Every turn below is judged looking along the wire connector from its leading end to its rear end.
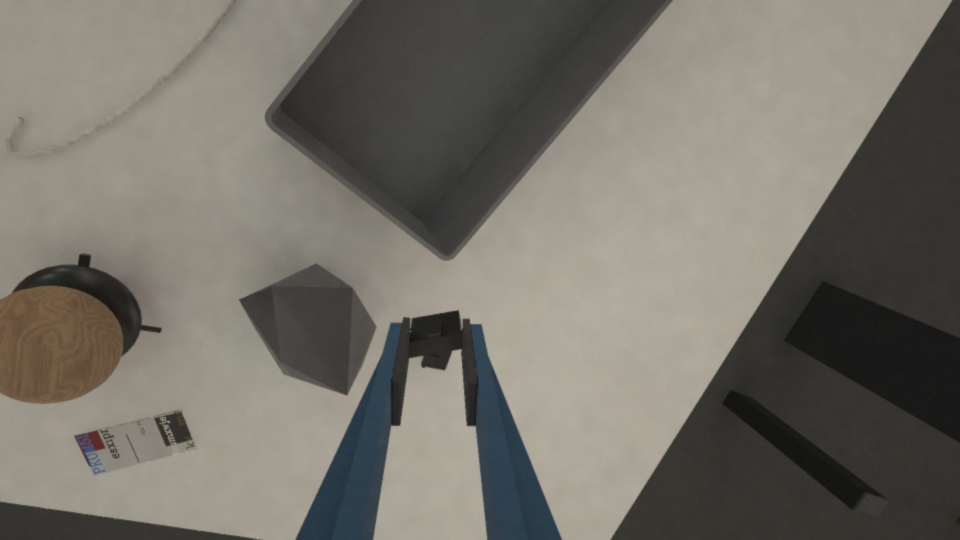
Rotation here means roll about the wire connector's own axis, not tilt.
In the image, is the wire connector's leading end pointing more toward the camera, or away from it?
away
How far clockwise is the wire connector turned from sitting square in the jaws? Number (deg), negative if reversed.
12
